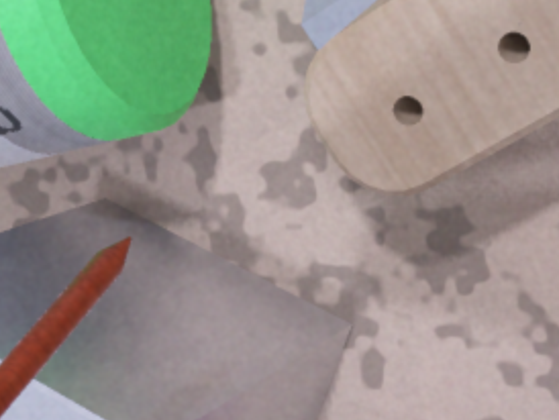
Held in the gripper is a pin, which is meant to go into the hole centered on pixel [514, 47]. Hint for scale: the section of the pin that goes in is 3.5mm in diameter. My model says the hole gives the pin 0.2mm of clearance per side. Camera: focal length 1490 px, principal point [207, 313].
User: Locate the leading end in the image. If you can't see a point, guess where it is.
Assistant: [129, 238]

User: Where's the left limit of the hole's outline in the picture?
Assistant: [498, 45]

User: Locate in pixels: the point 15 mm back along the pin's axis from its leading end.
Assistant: [65, 314]

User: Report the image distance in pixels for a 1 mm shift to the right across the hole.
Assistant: 8.3

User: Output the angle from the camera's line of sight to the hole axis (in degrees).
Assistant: 19

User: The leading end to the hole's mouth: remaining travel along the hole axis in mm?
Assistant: 41.1 mm

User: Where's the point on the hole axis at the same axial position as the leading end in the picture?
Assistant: [426, 159]

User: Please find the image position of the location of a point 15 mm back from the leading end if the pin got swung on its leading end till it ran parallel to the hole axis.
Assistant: [67, 293]

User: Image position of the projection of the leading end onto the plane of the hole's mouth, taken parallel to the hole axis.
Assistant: [260, 122]

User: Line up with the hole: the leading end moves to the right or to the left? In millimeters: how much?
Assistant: 32.4 mm right

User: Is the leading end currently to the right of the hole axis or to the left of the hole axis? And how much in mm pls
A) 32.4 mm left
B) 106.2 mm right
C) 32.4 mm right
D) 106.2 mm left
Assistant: A

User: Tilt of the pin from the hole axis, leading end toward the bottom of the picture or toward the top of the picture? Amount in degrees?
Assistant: 10 degrees up

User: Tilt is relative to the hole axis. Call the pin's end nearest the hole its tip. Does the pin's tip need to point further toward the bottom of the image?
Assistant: Yes

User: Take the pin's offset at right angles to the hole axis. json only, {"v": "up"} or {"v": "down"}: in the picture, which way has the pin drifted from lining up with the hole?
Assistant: {"v": "down"}

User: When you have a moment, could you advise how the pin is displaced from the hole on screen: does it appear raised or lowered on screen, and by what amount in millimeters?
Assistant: Lowered, 13.8 mm
